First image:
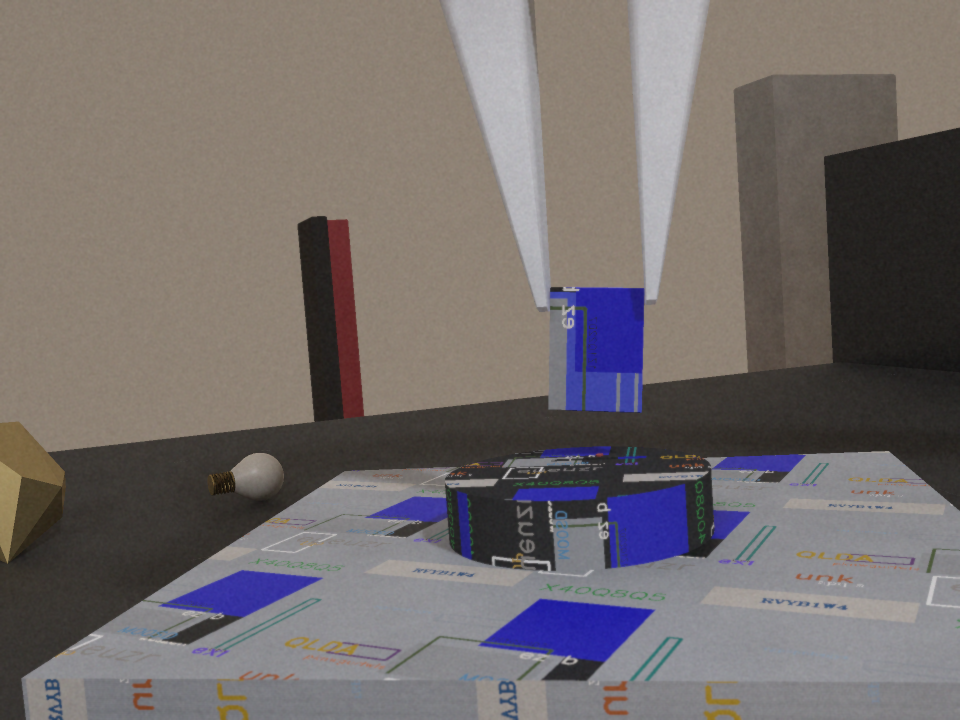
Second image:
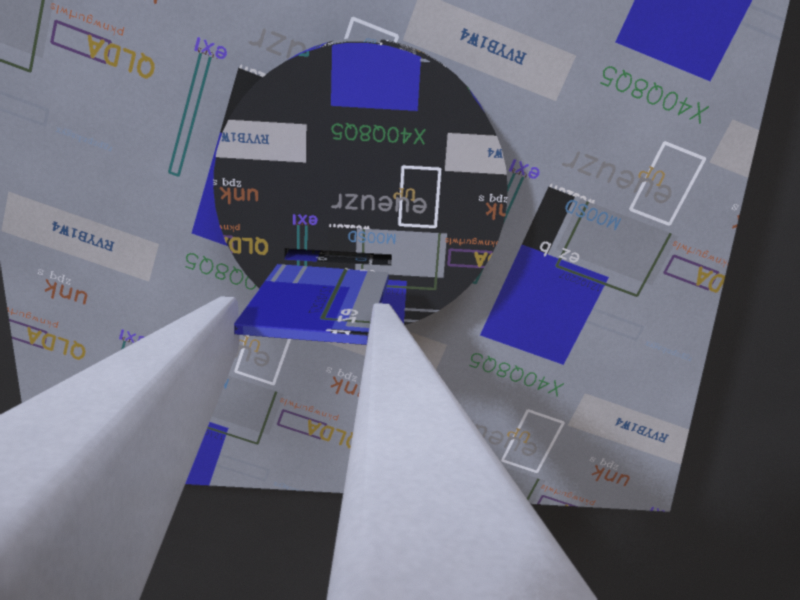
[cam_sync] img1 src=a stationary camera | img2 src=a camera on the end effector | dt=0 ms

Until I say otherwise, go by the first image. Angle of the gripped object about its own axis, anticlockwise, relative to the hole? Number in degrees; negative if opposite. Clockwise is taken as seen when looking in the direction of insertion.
+1
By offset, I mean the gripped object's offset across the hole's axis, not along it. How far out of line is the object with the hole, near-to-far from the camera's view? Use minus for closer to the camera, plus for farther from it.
-0.9 mm
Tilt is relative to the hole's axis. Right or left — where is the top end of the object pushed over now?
It is pushed over to the right.
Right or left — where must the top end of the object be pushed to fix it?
It must be pushed to the left.
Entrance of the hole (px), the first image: [598, 458]
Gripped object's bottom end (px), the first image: [594, 410]
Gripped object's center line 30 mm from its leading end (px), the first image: [597, 295]
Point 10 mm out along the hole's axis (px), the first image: [596, 420]
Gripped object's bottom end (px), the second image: [332, 272]
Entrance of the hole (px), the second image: [338, 256]
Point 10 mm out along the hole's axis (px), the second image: [333, 272]
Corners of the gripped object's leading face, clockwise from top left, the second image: [277, 263], [388, 272], [388, 281], [277, 273]
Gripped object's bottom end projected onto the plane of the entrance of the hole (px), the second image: [338, 253]
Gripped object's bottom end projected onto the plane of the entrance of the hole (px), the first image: [598, 459]
